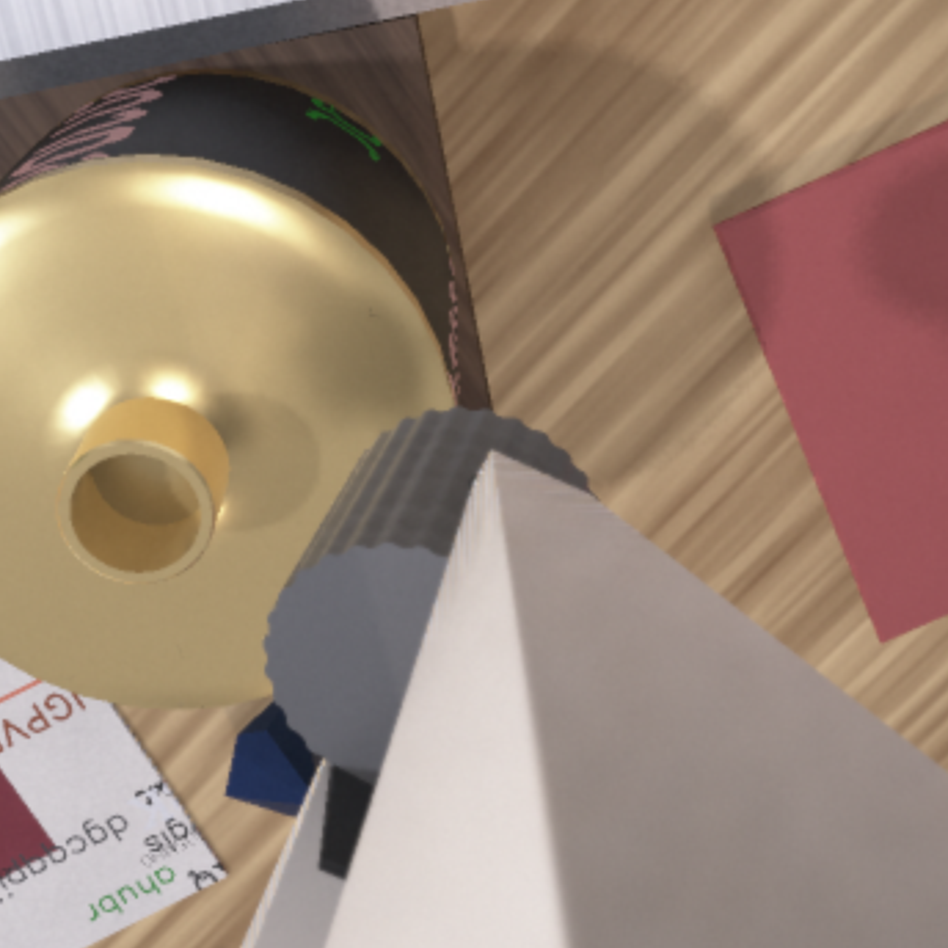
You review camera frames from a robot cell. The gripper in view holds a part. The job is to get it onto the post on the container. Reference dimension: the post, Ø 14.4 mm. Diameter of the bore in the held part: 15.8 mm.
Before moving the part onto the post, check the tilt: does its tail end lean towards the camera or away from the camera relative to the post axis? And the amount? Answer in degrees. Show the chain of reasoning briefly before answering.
Leading end at (473, 525)
20 mm back along its center line: (412, 668)
If it were straight, that would be at (477, 652)
The difference has a component of 32.0 px away from the camera
At about 12.5 px/mm, that's 32.0 / 12.5 = 2.6 mm
Its tail end leans asin(2.6 / 20) = 7° that way, so its leading end points towards the camera
So: away, 7 degrees
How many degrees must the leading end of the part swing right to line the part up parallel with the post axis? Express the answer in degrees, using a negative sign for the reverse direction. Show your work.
Leading end at (473, 525)
20 mm back along its center line: (412, 668)
If it were straight, that would be at (477, 652)
The difference has a component of 59.2 px left
At about 14.09 px/mm, that's 59.2 / 14.09 = 4.2 mm
Its tail end leans asin(4.2 / 20) = 12° that way, so its leading end points right
So: -12
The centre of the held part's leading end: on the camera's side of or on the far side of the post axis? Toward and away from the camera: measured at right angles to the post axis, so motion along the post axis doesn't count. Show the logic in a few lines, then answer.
Leading end at (473, 525), post at (135, 514)
Gap along the axis ≈ 12.3 mm
Pushed straight on, it lands at (471, 463)
Its miss has a component of 111.5 px towards the camera
Scale that way ≈ 10.19 px/mm
Offset = 111.5 / 10.19 = 10.9 mm
So: camera's side
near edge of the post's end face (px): (146, 442)
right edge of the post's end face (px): (214, 528)
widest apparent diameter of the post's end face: 161 px
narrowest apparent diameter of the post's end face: 142 px
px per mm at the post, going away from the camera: 10.0
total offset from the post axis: 30.6 mm
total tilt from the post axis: 14 degrees
